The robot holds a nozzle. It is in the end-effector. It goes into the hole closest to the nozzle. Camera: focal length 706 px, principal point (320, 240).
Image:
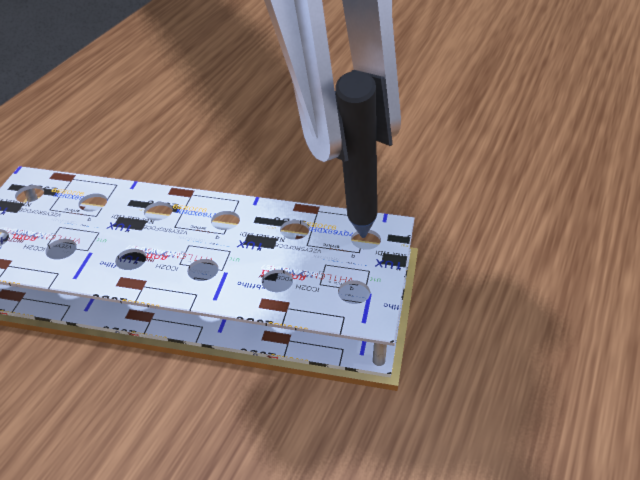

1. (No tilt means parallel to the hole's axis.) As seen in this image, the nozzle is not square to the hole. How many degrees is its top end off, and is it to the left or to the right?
3 degrees, to the left

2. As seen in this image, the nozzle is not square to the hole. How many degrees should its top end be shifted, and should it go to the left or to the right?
3 degrees, to the right

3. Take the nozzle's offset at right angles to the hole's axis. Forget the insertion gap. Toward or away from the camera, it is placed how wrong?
Too far away from the camera

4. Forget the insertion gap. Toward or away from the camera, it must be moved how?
Toward the camera

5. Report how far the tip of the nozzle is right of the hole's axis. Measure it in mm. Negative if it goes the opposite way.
-1.2

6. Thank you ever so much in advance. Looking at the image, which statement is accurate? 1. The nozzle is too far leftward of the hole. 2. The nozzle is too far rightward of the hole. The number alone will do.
1

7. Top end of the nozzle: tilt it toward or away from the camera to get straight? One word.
away

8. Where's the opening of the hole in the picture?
(366, 239)

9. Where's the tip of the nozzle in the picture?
(363, 235)

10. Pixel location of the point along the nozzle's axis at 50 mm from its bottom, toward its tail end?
(360, 172)

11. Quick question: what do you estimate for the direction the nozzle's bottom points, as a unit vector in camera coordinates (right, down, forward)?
[0.08, 0.45, 0.89]

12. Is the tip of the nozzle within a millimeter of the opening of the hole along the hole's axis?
yes

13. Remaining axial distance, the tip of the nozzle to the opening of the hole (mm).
0.6 mm

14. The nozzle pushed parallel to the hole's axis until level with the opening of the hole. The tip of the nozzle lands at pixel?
(363, 236)
